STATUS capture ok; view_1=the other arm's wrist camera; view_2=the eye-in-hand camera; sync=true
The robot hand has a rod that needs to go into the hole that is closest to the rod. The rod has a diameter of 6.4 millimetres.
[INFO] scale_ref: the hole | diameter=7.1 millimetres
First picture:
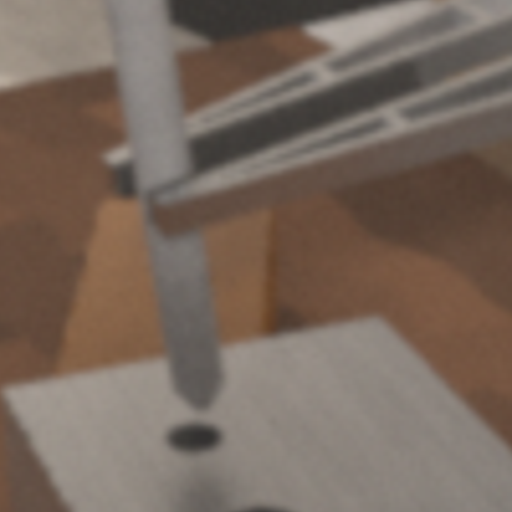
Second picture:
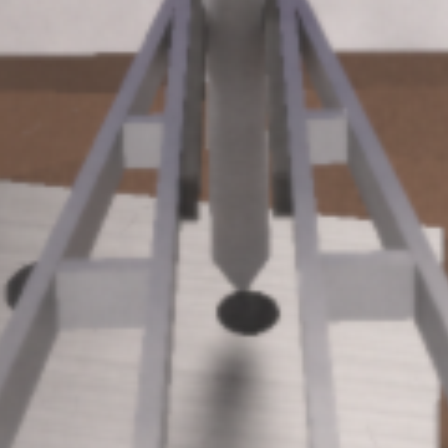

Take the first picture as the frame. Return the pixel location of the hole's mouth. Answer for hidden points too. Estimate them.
(194, 437)
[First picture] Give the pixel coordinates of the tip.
(202, 408)
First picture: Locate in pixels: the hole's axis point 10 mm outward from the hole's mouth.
(191, 364)
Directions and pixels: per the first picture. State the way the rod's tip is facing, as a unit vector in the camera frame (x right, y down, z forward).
[0.06, 0.83, 0.55]
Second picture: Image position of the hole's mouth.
(248, 312)
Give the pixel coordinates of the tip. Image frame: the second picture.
(241, 286)
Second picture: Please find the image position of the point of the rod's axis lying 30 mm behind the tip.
(235, 28)
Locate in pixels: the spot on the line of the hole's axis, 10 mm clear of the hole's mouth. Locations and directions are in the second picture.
(250, 237)
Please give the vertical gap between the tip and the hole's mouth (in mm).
4 mm
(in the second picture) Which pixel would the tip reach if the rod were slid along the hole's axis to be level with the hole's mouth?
(240, 317)
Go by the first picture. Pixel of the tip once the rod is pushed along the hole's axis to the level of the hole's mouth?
(203, 438)
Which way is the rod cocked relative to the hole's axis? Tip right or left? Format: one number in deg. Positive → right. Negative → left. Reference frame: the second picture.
3
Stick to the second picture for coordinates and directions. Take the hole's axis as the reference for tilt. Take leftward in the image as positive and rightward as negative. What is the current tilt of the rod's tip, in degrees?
-3°
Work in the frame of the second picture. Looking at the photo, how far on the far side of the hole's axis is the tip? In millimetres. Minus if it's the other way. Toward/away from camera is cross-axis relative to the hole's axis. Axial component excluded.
-1
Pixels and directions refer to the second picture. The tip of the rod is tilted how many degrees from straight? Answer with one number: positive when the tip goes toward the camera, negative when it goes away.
+8°
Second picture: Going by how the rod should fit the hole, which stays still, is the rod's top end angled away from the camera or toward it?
The top end is angled 8 degrees away from the camera.
